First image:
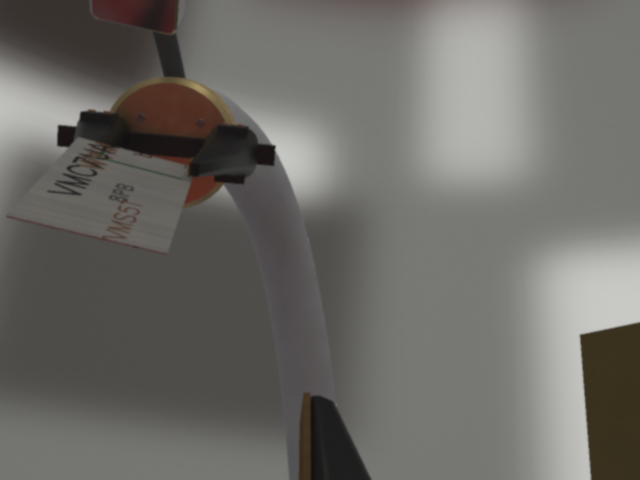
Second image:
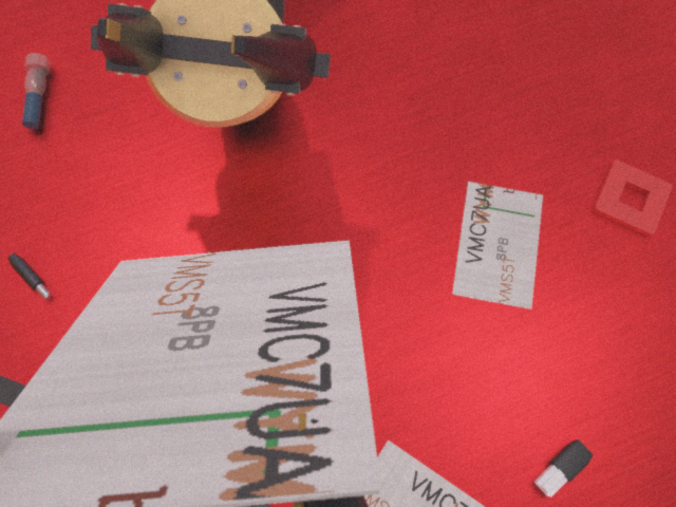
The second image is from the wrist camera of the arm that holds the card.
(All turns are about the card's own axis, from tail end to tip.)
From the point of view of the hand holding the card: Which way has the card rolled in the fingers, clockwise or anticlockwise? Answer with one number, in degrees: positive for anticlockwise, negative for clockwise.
10
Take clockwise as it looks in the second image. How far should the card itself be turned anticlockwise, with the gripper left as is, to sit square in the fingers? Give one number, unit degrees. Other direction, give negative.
-10
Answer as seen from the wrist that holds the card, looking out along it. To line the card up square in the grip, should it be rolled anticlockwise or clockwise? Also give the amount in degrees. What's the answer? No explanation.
clockwise, 10°
